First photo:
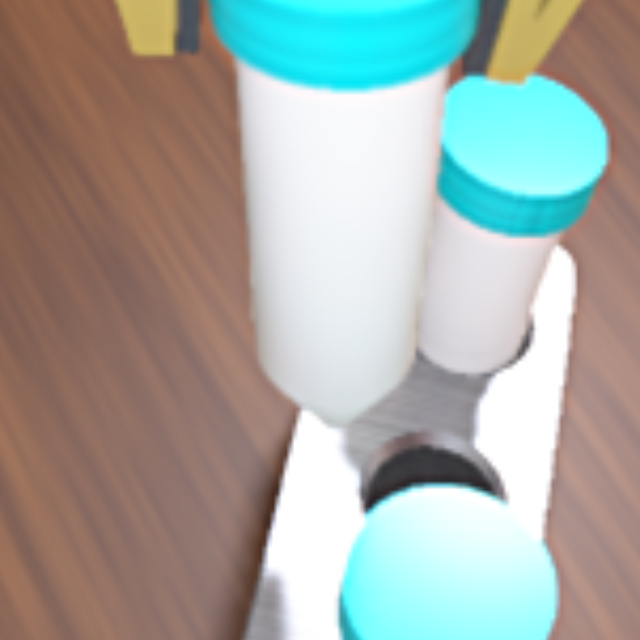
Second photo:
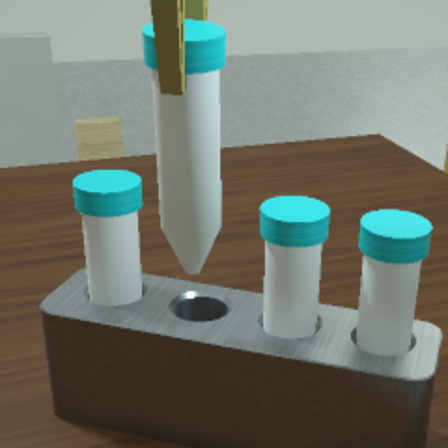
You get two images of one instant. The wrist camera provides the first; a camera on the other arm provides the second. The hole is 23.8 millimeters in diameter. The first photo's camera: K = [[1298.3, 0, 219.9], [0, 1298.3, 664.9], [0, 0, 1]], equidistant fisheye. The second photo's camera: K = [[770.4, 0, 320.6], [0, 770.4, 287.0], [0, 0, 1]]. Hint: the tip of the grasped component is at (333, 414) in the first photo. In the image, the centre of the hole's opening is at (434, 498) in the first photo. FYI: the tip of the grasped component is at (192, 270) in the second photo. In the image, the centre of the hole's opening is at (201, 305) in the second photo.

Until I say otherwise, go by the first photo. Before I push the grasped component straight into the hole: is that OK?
No. Swing the grasped component's top 4° to the right, pivoting on its tip. Move the grasped component 19.8 mm to the right and 5.8 mm away from the viewer. Then slide it straight in.
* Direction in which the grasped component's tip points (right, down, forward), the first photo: [0.06, 0.35, 0.94]
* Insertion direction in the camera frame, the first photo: [-0.02, 0.35, 0.94]
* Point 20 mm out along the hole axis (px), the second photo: (200, 265)
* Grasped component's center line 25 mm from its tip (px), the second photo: (190, 214)
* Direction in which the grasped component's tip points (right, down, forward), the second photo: [-0.06, 0.84, 0.53]
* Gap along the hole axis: 27.8 mm
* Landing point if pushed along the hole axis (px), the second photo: (194, 330)
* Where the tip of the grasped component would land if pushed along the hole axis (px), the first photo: (318, 496)
